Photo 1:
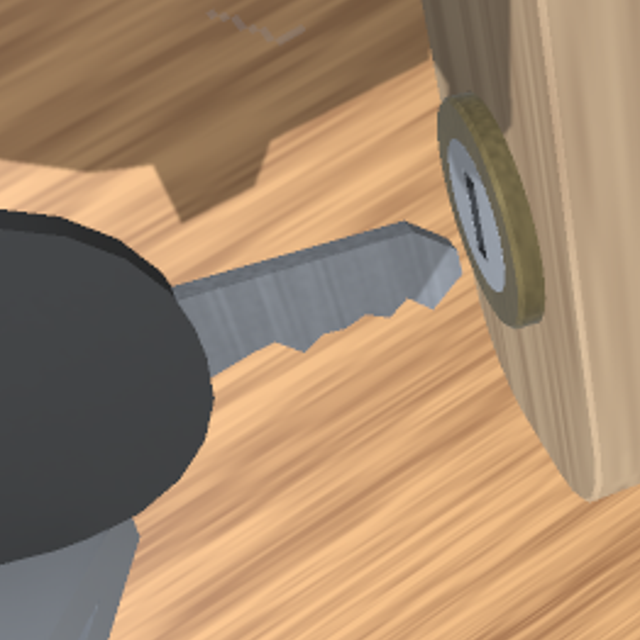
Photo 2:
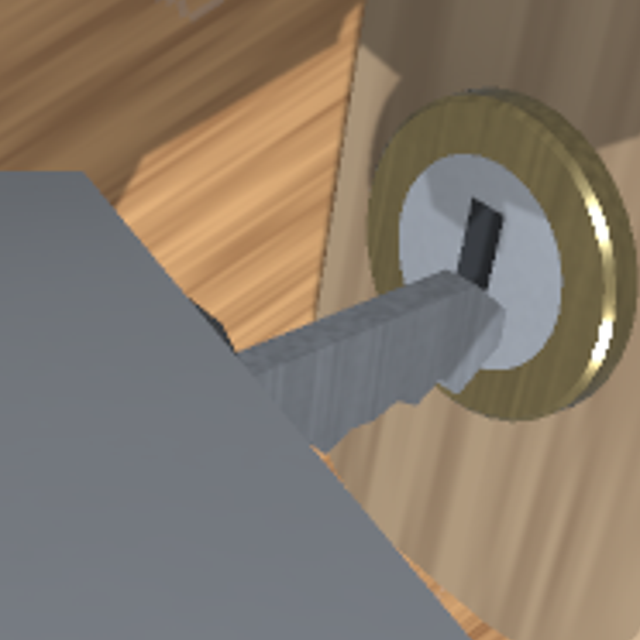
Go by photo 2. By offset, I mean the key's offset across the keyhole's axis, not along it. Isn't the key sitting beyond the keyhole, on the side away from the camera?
No

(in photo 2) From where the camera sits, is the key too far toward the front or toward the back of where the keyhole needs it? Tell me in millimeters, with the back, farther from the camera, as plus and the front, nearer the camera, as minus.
-3.2 mm

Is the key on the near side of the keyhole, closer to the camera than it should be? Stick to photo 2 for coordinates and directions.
Yes

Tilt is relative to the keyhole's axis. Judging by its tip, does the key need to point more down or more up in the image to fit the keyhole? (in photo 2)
down

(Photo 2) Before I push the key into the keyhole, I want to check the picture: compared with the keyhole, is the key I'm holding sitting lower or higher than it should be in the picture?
lower

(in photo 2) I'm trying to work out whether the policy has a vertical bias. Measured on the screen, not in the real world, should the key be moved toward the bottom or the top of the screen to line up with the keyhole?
Top
